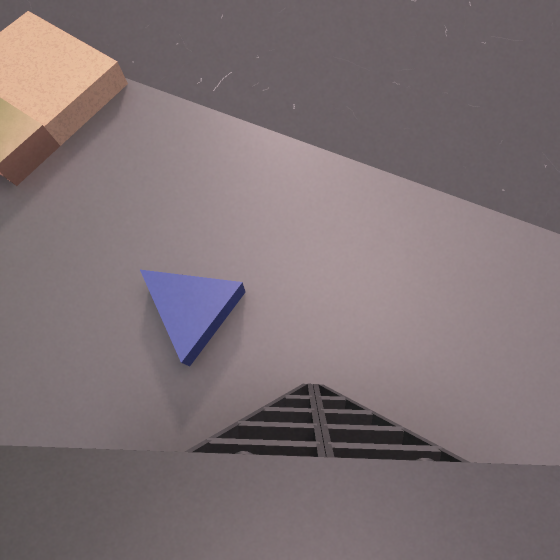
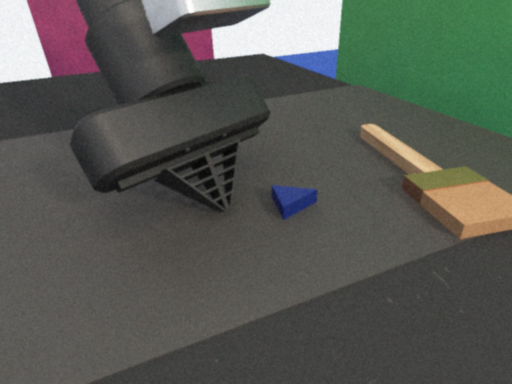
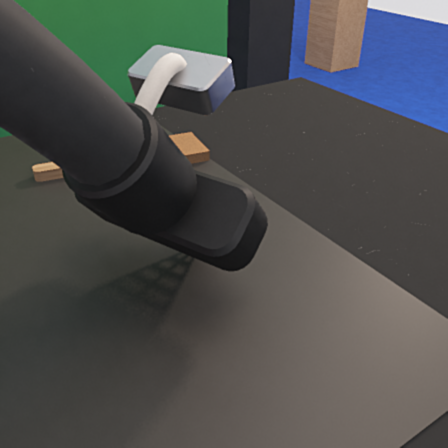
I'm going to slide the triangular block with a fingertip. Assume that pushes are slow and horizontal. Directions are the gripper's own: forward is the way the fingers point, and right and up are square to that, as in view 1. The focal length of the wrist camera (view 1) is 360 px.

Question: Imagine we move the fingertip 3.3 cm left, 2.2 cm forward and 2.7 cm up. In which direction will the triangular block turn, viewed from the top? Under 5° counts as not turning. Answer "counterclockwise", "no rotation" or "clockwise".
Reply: counterclockwise

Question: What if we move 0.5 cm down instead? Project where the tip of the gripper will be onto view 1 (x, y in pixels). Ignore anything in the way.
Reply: [311, 404]

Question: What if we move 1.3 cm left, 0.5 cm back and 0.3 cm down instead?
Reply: [272, 408]
